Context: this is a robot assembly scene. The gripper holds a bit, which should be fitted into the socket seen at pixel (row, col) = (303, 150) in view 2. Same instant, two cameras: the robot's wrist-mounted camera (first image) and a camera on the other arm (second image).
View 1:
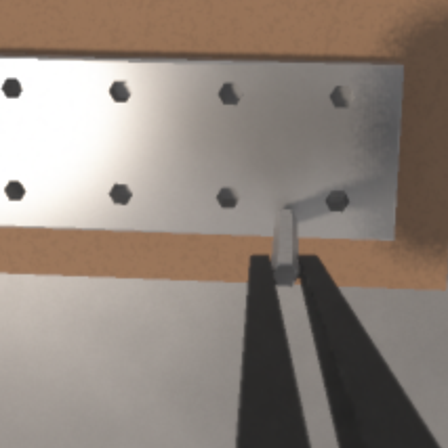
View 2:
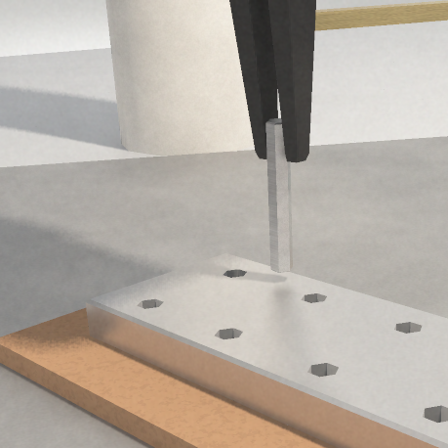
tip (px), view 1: (285, 218)
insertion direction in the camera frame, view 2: [0.04, 0.93, 0.36]
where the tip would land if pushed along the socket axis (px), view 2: (282, 279)
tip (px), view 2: (281, 269)
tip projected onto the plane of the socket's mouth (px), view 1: (285, 215)
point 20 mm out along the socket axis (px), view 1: (355, 109)
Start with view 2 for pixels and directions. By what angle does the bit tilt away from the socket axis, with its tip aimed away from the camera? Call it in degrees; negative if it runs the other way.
+4
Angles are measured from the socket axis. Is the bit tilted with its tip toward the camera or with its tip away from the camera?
It's tilted 4° with its tip away from the camera.
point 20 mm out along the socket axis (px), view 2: (141, 222)
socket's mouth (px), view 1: (342, 96)
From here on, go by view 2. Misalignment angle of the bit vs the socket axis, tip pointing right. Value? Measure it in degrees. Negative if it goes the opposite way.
-1
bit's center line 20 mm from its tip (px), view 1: (285, 245)
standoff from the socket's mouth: 2.9 mm
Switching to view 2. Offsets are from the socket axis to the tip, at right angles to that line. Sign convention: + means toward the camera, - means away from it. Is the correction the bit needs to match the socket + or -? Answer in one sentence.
The correction is +.
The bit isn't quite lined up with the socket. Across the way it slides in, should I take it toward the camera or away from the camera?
toward
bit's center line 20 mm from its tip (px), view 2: (279, 191)
